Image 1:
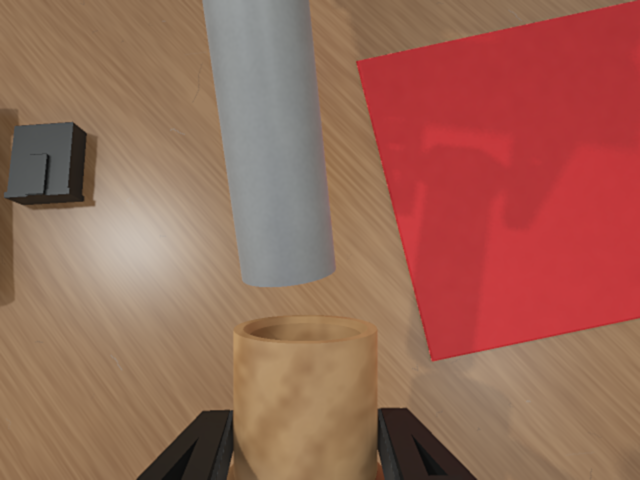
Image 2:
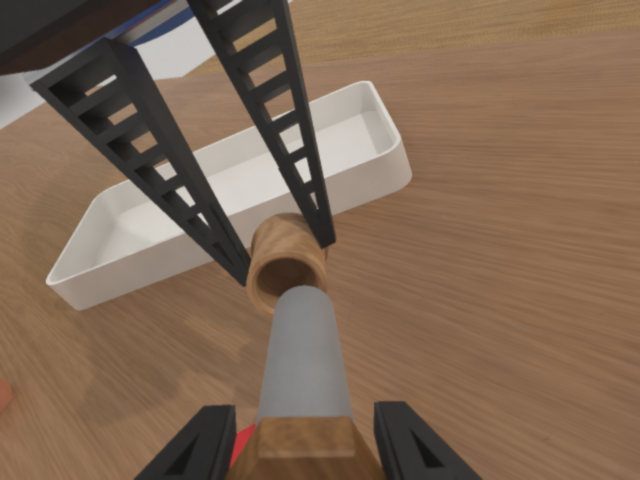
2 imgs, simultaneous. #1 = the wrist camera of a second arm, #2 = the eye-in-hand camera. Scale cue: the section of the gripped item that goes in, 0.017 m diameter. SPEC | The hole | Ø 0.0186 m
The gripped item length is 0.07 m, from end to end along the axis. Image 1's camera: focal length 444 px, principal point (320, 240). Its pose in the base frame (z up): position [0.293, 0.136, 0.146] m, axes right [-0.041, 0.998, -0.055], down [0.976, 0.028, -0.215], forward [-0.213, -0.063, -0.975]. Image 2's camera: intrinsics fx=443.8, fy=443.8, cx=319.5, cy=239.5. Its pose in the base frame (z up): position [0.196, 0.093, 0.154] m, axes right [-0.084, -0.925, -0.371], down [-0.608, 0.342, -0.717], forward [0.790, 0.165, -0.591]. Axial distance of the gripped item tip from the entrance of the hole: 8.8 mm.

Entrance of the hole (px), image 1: (305, 326)
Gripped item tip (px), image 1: (289, 272)
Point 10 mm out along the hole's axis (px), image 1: (305, 267)
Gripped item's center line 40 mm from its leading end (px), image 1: (260, 37)
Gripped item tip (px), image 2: (304, 314)
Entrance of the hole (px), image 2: (286, 287)
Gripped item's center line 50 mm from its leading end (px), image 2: (305, 426)
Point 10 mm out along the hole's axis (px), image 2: (285, 306)
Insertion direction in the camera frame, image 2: [-0.03, -0.43, 0.90]
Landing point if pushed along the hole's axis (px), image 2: (304, 297)
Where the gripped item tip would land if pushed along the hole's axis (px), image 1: (289, 321)

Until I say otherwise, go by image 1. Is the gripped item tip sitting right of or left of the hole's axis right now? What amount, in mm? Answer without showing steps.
Left, 3 mm

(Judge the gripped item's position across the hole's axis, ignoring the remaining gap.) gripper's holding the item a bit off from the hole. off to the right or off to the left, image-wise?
to the left

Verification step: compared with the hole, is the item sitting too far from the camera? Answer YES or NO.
YES

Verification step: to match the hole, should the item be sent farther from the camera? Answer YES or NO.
NO

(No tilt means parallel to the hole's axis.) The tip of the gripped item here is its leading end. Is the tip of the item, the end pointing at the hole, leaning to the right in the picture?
Yes

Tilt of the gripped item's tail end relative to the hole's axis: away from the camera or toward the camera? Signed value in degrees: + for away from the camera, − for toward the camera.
-11

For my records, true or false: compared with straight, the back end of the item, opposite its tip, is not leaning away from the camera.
True

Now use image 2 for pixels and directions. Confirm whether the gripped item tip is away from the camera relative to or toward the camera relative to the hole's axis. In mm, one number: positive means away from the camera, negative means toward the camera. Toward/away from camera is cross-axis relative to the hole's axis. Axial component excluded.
3

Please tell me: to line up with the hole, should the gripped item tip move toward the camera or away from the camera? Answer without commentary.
Toward
